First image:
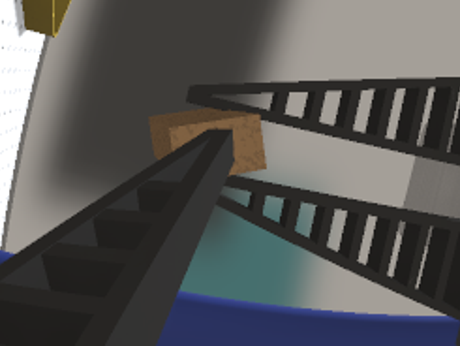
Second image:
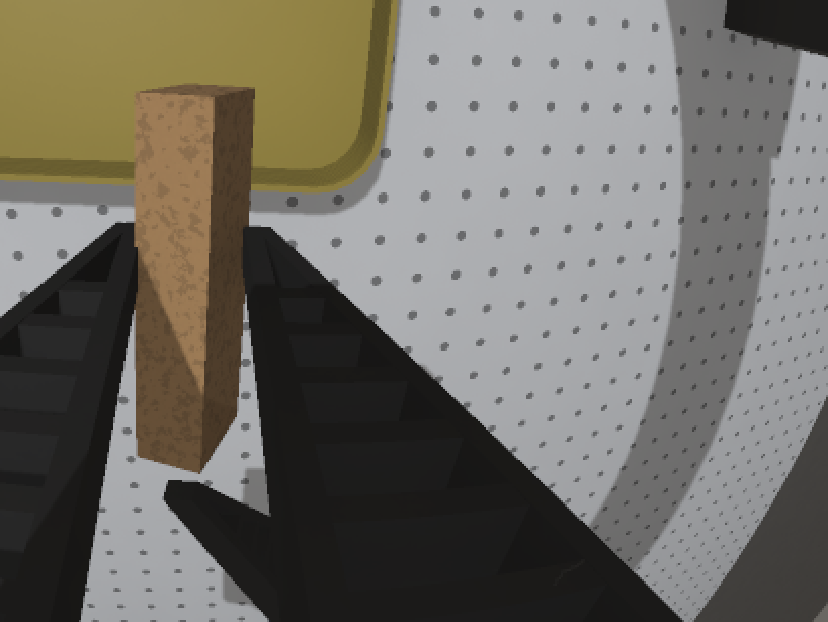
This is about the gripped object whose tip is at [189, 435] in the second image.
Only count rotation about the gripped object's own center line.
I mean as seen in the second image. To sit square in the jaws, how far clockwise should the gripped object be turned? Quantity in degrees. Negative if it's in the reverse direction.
-21
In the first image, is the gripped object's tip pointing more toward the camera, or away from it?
toward
